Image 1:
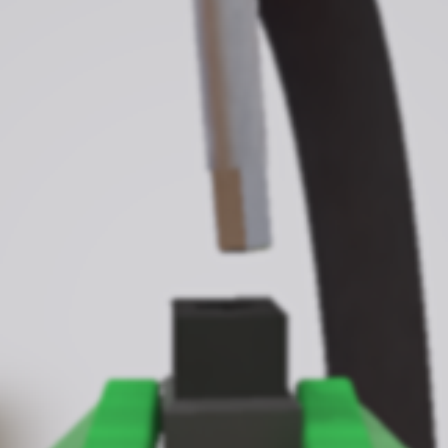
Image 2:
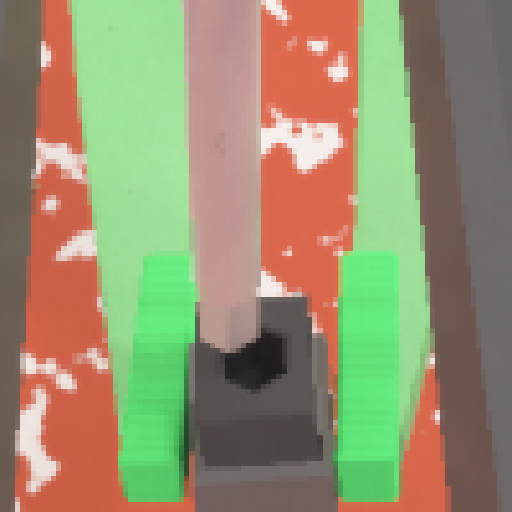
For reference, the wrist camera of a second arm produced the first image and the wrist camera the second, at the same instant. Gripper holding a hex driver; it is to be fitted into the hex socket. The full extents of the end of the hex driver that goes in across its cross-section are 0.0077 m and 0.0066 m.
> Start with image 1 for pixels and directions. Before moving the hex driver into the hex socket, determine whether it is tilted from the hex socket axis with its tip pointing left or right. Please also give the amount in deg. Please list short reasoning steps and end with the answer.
Tip at (244, 250)
20 mm back along its center line: (230, 83)
If it were straight, that would be at (243, 83)
The difference has a component of 12.1 px left
At about 8.31 px/mm, that's 12.1 / 8.31 = 1.5 mm
Its back end leans asin(1.5 / 20) = 4° that way, so its tip points right
Answer: 4° right
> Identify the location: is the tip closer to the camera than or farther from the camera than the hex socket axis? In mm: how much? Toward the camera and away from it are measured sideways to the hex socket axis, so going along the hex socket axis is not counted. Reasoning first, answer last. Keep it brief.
Image 1: tip at (244, 250), hex socket at (226, 304)
Image 2: tip at (228, 325), hex socket at (252, 355)
Let g be the gap along the axis, d the offset away from image 1's camera, and s the offset to the right in image 1
s ≈ 2.3 mm
In image 1 it looks 6.7 mm out along the axis: 0.99 g + 0.14 d = 6.7
In image 2 it looks 3.6 mm out along the axis: 0.51 g - 0.85 d + 0.16 s = 3.6
Solving: g = 6.7 mm, d = 0.2 mm
Answer: 0.2 mm farther
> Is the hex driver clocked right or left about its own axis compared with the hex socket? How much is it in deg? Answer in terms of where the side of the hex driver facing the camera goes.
0°
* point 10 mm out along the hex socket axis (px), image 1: (225, 223)
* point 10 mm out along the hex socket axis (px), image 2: (246, 307)
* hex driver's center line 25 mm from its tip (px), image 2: (225, 195)
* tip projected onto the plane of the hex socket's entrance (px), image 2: (233, 356)
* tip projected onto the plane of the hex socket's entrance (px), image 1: (244, 304)
